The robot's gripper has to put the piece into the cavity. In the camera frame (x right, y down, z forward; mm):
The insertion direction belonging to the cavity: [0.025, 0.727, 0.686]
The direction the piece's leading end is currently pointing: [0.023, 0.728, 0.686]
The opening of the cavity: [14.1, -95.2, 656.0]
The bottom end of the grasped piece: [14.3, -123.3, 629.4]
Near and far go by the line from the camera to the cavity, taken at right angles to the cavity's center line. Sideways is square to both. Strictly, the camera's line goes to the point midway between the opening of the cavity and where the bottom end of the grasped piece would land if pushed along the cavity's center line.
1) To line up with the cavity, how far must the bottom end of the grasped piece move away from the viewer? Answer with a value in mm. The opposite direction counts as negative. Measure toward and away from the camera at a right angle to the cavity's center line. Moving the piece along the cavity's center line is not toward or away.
0.0

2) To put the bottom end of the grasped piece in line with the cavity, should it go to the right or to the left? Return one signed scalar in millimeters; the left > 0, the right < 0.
1.2

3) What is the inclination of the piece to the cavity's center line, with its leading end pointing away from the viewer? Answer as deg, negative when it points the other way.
0
